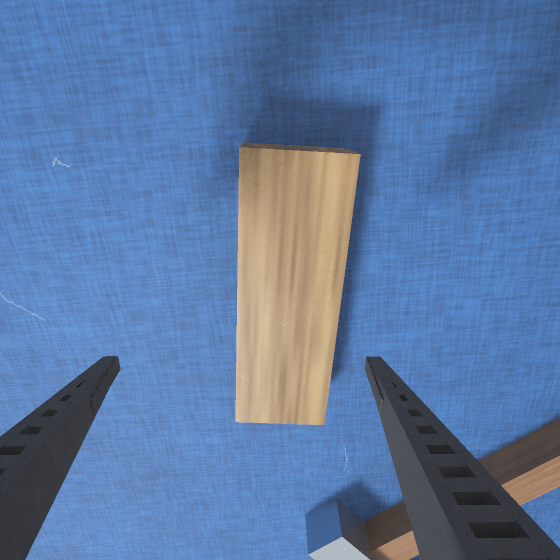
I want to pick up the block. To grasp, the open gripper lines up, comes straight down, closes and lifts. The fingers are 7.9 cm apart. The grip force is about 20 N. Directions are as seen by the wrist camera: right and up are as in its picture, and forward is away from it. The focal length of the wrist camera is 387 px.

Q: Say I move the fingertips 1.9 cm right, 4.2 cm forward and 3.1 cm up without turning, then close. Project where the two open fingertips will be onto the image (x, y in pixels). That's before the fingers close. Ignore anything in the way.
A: [203, 270] and [386, 271]

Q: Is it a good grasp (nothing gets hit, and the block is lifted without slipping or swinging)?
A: Yes.

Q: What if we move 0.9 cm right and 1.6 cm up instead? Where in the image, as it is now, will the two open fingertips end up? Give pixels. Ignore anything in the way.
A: [147, 313] and [392, 314]

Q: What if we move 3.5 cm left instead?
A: [10, 362] and [257, 363]
